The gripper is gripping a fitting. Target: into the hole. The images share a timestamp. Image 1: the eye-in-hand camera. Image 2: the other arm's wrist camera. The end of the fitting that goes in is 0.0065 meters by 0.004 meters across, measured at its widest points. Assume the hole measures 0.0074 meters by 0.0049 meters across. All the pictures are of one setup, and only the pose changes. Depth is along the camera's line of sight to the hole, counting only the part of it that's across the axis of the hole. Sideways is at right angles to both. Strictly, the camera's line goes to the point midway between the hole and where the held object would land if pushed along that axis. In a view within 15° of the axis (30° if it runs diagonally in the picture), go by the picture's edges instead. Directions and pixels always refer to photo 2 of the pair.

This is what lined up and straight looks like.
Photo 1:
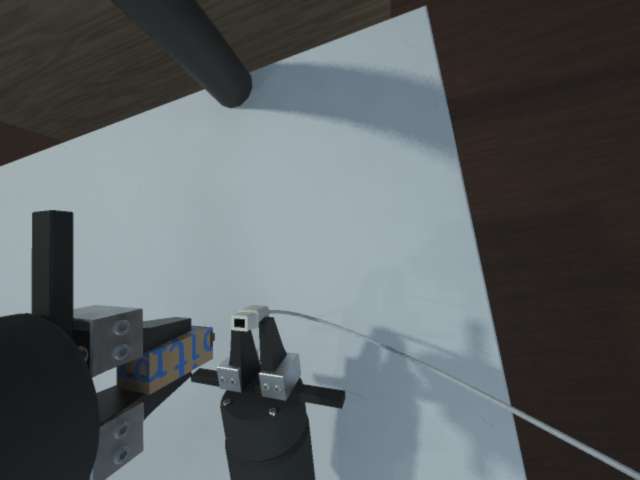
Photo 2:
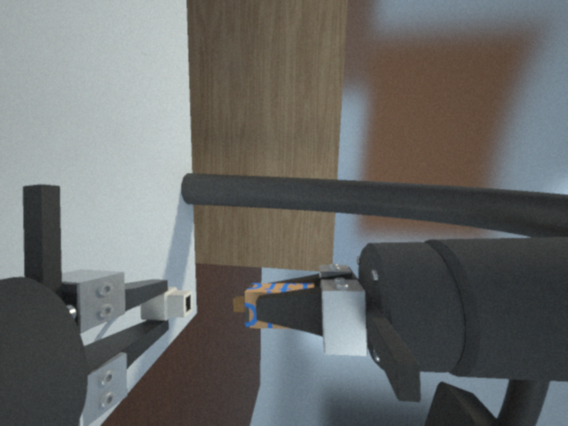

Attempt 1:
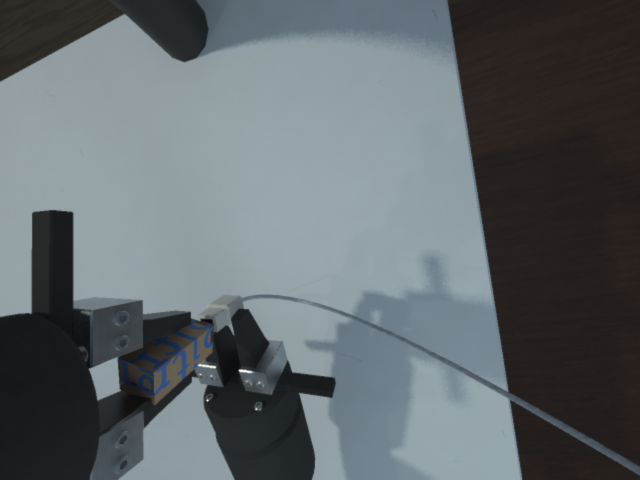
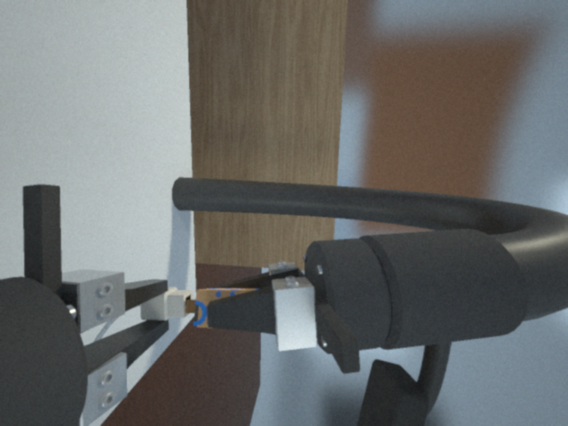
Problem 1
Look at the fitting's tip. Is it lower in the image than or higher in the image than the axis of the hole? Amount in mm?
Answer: Lower, 1.3 mm
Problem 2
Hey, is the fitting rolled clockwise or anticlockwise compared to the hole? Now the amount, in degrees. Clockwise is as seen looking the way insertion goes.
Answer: Clockwise, 14°
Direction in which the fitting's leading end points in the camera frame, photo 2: [-0.99, 0.03, 0.13]
